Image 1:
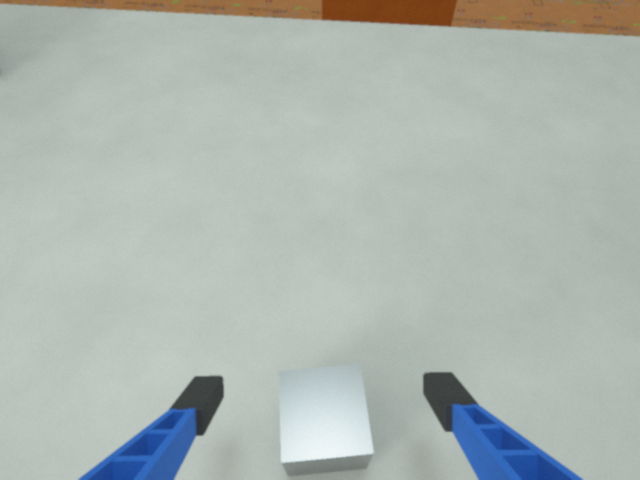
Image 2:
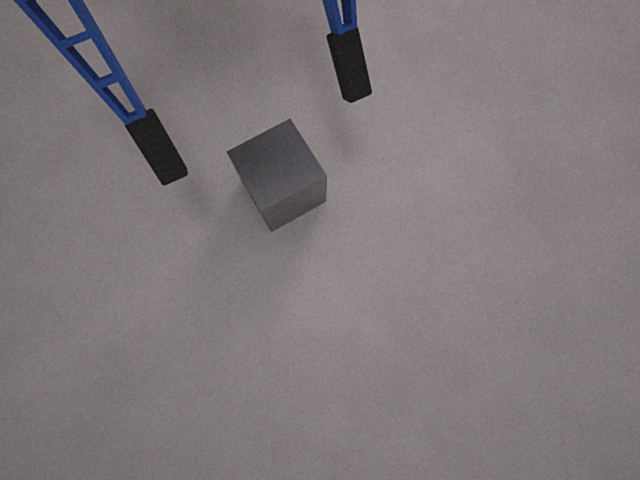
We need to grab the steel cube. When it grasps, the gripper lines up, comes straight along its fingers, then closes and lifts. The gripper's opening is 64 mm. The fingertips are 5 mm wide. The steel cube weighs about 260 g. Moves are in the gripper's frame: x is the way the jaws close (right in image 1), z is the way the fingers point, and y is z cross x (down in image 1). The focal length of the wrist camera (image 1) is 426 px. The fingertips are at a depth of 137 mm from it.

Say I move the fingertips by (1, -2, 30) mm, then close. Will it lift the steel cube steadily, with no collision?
No.
